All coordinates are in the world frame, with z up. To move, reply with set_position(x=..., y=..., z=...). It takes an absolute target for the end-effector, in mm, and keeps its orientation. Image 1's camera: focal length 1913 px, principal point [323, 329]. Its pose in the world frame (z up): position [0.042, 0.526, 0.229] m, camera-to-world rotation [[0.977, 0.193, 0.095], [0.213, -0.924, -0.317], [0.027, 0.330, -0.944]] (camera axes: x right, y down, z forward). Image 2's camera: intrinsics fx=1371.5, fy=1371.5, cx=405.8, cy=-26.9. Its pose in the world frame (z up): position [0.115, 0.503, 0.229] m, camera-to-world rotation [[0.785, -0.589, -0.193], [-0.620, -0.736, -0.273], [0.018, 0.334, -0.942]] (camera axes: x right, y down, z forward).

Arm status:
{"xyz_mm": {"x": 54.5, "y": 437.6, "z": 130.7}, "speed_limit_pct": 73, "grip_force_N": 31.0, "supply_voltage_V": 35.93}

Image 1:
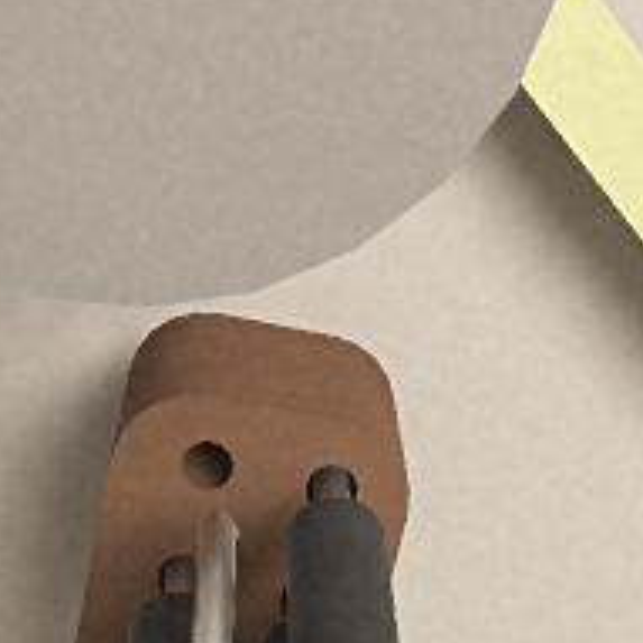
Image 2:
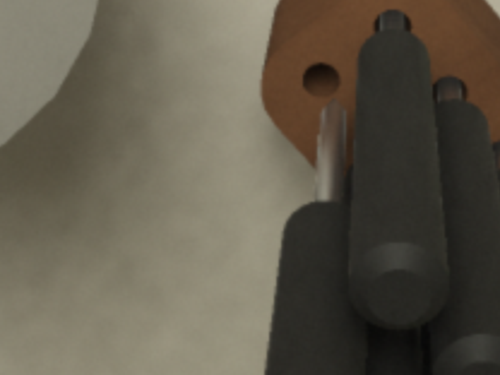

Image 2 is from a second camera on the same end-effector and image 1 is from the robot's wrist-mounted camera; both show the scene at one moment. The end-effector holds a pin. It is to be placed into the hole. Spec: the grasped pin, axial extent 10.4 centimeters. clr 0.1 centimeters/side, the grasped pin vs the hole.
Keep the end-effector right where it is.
set_position(x=54.5, y=437.6, z=130.7)
